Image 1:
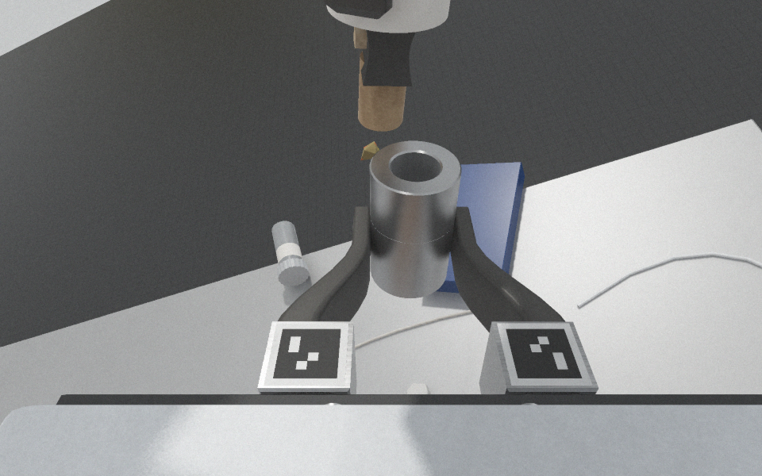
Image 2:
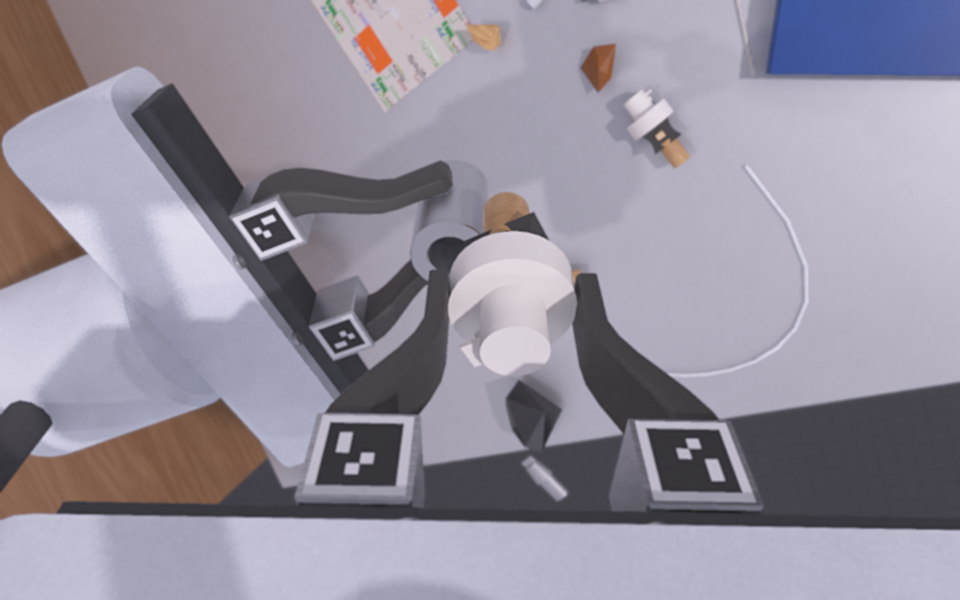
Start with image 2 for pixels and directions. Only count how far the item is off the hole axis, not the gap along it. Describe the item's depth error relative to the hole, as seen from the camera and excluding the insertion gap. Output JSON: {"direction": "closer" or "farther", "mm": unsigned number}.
{"direction": "closer", "mm": 16.2}
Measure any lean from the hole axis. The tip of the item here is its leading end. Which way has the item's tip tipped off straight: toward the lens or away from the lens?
Toward the lens, by 3.0°.
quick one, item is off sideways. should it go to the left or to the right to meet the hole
to the left
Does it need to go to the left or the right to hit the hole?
left
